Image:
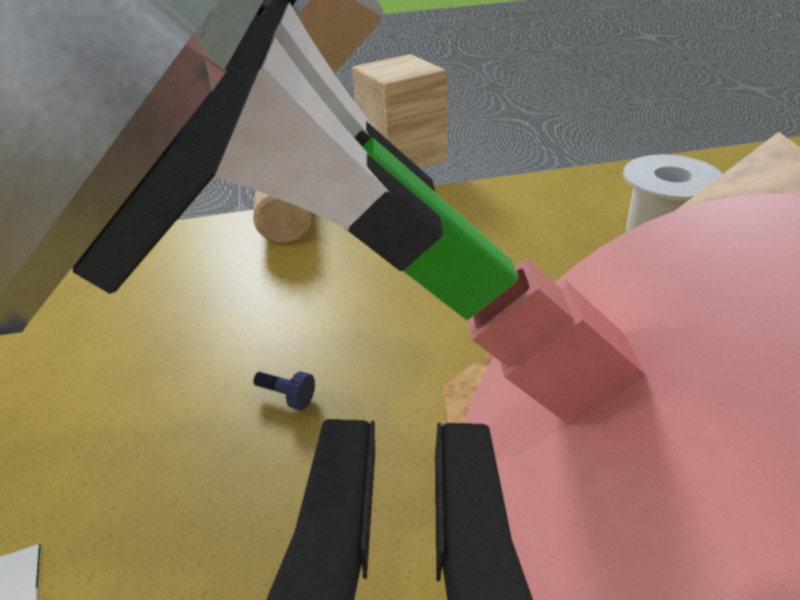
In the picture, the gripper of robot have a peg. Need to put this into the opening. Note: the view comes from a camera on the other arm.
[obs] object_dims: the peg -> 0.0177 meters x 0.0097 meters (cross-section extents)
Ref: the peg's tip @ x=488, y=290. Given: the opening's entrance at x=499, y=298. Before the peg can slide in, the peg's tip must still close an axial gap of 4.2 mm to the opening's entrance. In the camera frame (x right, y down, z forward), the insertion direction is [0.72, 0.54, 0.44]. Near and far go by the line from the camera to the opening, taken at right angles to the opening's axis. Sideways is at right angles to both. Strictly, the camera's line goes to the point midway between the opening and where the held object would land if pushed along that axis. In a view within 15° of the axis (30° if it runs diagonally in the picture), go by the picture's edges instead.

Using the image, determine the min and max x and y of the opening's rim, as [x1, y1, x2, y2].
[471, 266, 530, 331]
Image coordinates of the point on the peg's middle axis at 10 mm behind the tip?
x=462, y=268
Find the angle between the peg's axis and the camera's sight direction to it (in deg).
58.3
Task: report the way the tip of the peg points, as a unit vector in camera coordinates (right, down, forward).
[0.72, 0.54, 0.44]
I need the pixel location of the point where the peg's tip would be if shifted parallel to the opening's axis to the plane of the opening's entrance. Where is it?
x=499, y=298
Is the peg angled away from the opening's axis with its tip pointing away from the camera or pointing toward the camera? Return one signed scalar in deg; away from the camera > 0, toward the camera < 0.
-0.1
